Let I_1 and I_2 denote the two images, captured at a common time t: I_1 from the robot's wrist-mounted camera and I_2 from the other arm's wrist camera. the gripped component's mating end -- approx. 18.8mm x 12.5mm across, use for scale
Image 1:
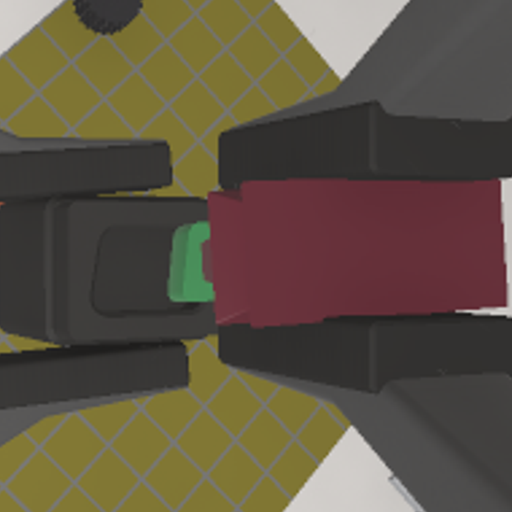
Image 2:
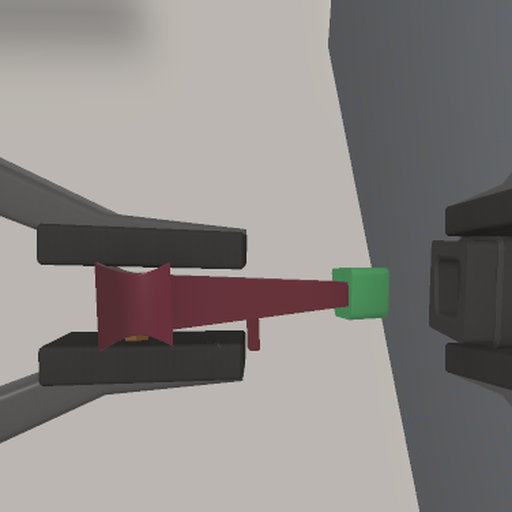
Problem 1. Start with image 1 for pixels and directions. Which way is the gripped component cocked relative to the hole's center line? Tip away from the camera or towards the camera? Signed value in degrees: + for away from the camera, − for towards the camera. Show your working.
If it were straight, the gripped component would be seen about 27° from end-on
It's seen about 19° from end-on
Its back end leans 27 - 19 = 8° towards the camera, so its tip points away from the camera
=> +8

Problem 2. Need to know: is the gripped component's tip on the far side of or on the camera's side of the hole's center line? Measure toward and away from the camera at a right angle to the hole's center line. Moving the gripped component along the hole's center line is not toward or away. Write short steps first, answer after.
Image 1: tip at (218, 261), hole at (150, 269)
Image 2: tip at (378, 291), hole at (446, 287)
Let g be the gap along the axis, d the offset away from image 1's camera, and s the offset downward in image 1
s ≈ -1.8 mm
In image 1 it looks 11.3 mm out along the axis: 0.39 g + 0.92 d + 0.01 s = 11.3
In image 2 it looks 17.3 mm out along the axis: 0.95 g + 0.3 d - 0.03 s = 17.3
Solving: g = 16.5 mm, d = 5.3 mm
=> far side

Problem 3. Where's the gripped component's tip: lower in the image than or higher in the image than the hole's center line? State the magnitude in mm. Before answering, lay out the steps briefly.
Tip at (218, 261), hole at (150, 269)
Gap along the axis ≈ 16.5 mm
Pushed straight in, it lands at (177, 260)
Its miss has a component of 10.2 px up in the image
Scale that way ≈ 5.59 px/mm
Offset = 10.2 / 5.59 = 1.8 mm
=> higher, 1.8 mm

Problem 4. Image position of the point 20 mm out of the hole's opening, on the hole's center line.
(199, 271)

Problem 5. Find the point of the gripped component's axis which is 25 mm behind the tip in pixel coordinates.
(272, 256)

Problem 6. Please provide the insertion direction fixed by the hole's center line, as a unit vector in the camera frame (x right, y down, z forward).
[-0.45, -0.01, 0.89]

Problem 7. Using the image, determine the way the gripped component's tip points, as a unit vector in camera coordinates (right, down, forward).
[-0.32, 0.03, 0.95]

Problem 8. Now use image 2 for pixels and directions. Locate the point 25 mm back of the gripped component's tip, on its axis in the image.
(277, 295)

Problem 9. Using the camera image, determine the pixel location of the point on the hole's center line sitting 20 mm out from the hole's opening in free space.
(368, 286)

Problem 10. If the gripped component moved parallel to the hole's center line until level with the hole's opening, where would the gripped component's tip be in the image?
(439, 292)

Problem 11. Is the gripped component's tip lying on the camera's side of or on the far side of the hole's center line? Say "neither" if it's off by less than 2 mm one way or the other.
far side

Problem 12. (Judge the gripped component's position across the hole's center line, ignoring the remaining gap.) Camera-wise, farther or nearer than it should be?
Farther
